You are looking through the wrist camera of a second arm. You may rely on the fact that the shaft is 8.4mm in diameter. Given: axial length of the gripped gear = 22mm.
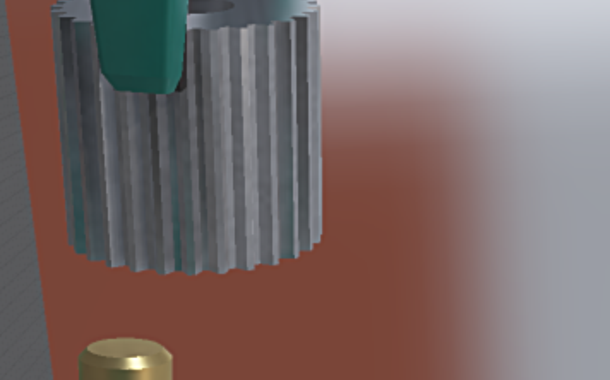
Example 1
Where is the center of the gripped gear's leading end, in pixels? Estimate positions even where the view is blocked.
[195, 234]
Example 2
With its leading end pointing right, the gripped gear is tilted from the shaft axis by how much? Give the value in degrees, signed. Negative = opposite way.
+3
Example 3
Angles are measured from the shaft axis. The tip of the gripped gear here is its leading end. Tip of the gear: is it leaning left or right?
Right.
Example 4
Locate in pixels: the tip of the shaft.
[125, 347]
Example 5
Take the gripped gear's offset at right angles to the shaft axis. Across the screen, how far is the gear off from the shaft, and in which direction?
7 mm to the right
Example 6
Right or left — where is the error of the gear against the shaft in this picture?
Right
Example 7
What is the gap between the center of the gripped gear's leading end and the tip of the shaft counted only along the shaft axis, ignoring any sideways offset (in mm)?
8 mm
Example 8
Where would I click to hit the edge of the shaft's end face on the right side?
[162, 347]
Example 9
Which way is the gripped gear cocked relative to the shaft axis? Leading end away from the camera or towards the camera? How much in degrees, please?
away, 6 deg
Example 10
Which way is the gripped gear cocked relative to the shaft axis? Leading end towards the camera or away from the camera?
away
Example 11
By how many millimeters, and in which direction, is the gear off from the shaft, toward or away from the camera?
11 mm away from the camera
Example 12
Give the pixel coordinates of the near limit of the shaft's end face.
[124, 357]
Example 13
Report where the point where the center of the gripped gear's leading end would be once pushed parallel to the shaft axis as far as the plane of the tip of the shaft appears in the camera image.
[195, 317]
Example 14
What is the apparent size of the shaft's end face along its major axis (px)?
75 px
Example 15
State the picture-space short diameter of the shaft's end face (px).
20 px
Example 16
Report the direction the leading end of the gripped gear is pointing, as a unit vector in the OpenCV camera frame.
[-0.01, 0.91, 0.42]
